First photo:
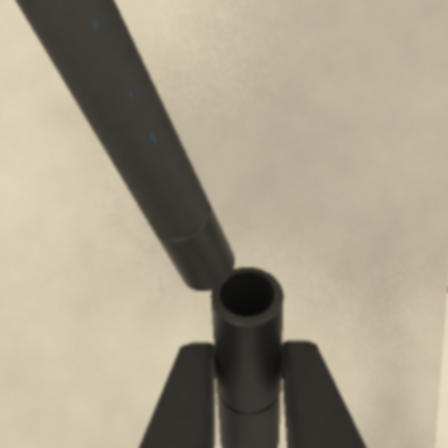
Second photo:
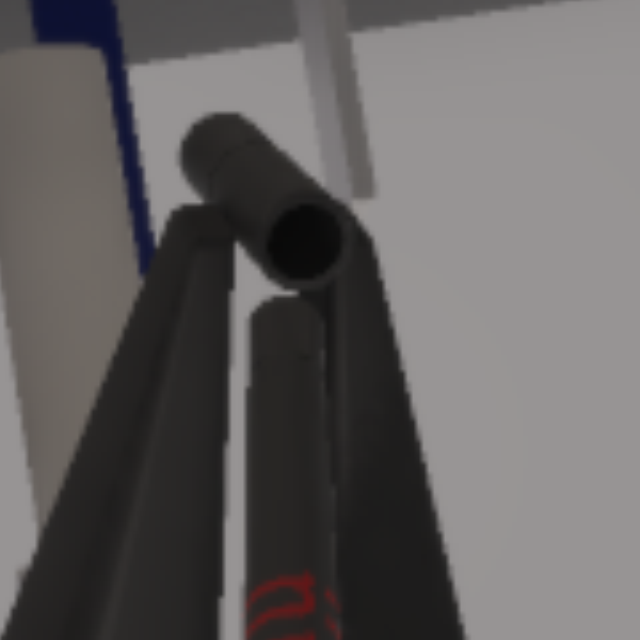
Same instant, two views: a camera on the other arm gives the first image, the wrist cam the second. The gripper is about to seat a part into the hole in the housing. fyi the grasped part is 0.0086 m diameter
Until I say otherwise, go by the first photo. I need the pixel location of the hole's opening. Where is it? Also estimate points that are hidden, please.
[247, 293]
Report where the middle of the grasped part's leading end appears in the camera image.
[209, 268]
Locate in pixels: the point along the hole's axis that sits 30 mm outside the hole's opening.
[244, 150]
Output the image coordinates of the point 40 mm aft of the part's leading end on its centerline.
[103, 68]
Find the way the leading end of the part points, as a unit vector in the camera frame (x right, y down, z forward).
[0.26, 0.74, 0.62]
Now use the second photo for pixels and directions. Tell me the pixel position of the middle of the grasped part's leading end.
[284, 324]
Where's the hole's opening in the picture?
[305, 242]
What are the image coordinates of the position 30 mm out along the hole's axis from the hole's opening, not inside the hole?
[383, 324]
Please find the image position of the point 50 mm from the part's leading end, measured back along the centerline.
[291, 590]
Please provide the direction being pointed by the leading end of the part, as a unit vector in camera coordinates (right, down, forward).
[-0.02, -0.54, 0.84]
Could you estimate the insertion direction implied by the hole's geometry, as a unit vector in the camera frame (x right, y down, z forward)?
[-0.27, -0.38, 0.88]
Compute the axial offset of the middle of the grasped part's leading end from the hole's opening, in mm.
12.4 mm
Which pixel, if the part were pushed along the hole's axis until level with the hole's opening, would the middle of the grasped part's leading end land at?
[257, 290]
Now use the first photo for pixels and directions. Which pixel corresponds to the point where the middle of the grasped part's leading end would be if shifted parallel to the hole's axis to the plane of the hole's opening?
[213, 323]
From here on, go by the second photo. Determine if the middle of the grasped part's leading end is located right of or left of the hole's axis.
Left
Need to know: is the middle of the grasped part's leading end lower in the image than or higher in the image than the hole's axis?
Lower
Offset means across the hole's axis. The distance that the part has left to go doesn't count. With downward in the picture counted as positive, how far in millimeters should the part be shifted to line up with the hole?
-5.4 mm
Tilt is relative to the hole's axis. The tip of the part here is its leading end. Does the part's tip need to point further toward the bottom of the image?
Yes
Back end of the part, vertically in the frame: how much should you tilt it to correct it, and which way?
9°, up
